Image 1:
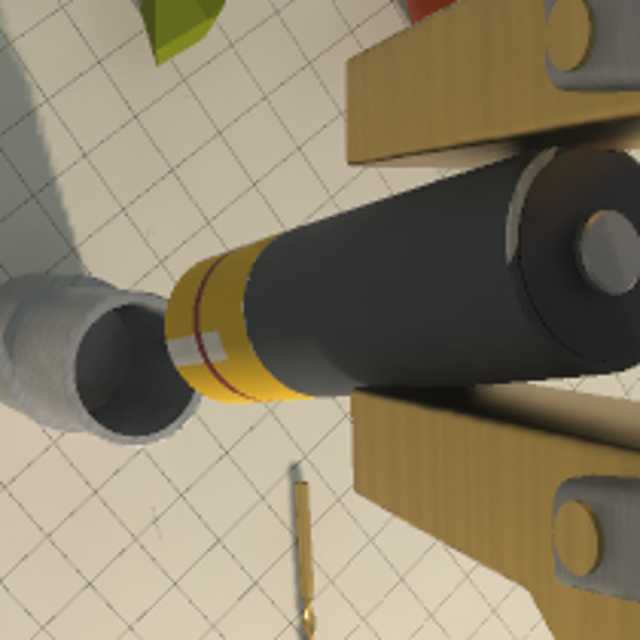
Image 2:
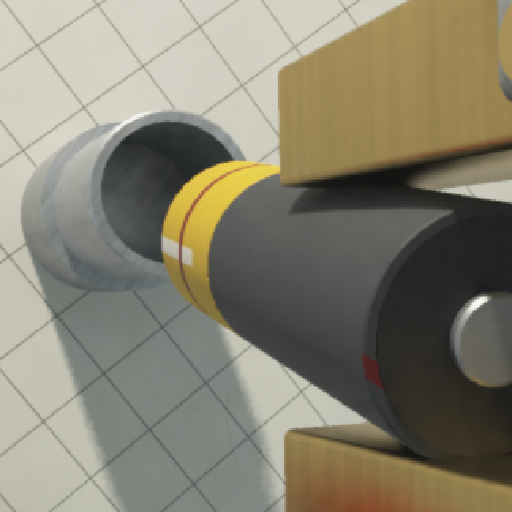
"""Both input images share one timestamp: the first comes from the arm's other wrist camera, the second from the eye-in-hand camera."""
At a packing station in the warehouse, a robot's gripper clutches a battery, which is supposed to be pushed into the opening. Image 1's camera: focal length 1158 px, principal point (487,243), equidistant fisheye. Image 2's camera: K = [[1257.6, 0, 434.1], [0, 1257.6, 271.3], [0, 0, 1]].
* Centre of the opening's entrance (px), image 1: (137,370)
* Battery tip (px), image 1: (232,328)
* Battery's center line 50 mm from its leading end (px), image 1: (483,278)
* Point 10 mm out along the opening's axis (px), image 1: (161,376)
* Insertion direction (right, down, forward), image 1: [-0.60, 0.01, 0.80]
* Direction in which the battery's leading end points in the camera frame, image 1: [-0.61, 0.15, 0.78]
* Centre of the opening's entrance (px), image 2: (173,192)
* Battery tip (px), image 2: (241,241)
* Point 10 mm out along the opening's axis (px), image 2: (191,187)
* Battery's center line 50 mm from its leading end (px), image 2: (407,304)
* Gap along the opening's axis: 34.3 mm
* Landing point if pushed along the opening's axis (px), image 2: (172,250)
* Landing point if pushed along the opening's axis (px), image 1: (137,316)
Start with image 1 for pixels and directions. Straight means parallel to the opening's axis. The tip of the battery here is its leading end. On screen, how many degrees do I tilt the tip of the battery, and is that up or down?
8°, up
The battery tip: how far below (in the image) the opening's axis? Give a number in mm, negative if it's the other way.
-7.9
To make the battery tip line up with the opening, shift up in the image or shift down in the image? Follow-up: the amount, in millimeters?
Down, 7.9 mm
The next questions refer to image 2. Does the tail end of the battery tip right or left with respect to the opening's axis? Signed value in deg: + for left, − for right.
+1
